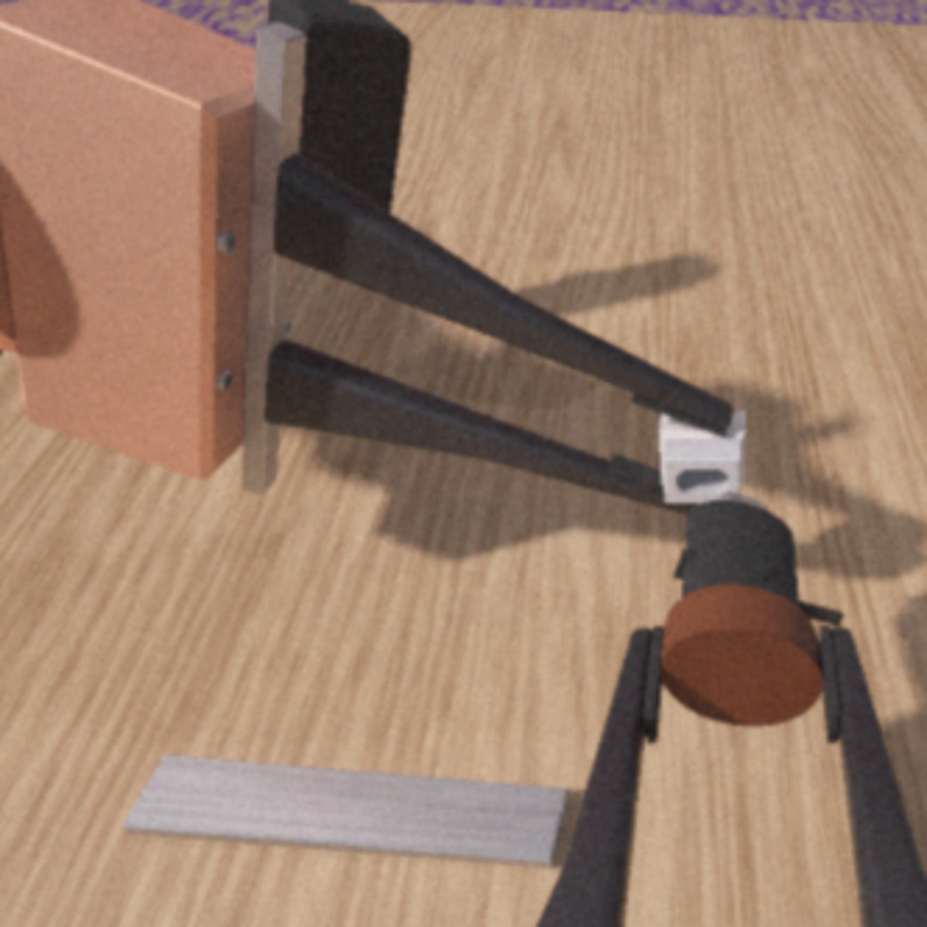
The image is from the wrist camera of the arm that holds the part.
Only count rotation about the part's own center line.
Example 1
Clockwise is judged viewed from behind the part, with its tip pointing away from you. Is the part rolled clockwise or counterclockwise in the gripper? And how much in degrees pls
Clockwise, 19 degrees
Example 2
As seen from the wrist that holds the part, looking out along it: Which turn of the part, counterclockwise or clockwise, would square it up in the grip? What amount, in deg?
Counterclockwise, 19 degrees
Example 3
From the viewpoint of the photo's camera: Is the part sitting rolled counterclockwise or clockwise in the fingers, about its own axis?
Clockwise
